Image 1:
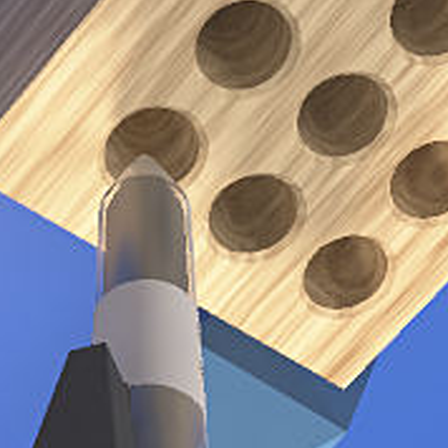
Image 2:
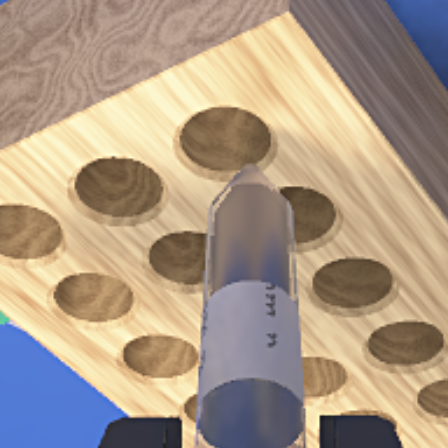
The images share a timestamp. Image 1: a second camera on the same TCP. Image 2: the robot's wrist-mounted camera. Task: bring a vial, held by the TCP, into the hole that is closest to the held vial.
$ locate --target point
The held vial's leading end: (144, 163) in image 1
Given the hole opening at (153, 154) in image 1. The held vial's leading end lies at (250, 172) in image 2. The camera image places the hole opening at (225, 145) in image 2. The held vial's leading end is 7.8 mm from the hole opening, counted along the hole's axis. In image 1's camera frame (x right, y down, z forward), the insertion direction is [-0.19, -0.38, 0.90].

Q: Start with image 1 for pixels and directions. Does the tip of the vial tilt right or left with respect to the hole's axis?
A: Right
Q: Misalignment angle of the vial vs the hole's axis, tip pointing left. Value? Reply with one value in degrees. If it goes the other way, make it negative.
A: -11
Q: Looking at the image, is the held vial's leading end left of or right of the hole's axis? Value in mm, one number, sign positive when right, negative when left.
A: -1.8
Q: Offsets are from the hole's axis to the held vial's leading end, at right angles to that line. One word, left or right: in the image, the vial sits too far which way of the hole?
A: left
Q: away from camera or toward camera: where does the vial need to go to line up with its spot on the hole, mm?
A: away from camera, 4.2 mm
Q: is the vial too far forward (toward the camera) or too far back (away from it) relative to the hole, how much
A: too far forward, 4.2 mm
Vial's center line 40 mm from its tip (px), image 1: (146, 365)
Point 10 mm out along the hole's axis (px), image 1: (166, 190)
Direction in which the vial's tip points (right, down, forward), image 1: [-0.01, -0.43, 0.90]
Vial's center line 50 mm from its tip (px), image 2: (250, 424)
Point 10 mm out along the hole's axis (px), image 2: (223, 189)
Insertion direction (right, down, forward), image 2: [0.00, -0.59, 0.81]
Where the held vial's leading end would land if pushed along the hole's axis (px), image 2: (250, 137)
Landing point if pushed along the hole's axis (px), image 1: (134, 136)
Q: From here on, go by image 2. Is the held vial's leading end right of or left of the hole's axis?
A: Right
